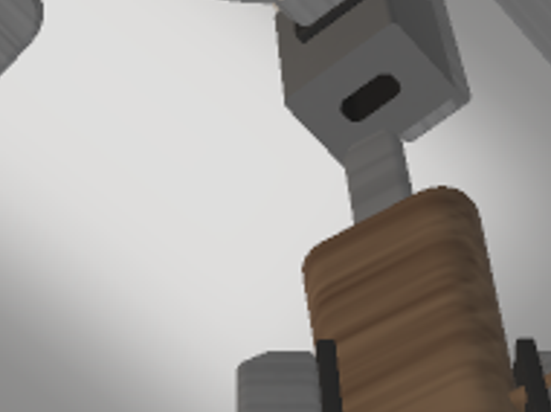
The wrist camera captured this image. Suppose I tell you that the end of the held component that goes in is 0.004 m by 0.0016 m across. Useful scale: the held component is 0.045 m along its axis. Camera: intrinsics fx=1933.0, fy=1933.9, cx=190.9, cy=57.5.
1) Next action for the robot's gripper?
Twist the held component 8.3° counterclockwise, as seen from its back end. Shift the held component 0.5 mm right and 1.3 mm to the far side. Then push it straight in.

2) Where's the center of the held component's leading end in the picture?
x=371, y=143

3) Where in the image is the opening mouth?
x=370, y=97

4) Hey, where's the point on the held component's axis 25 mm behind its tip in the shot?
x=416, y=385

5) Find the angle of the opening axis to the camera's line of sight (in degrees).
30.9°

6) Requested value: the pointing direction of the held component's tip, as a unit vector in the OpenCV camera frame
[-0.02, -0.49, 0.87]

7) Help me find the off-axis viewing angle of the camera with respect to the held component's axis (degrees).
32.3°

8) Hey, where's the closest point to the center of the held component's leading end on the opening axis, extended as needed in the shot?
x=382, y=158
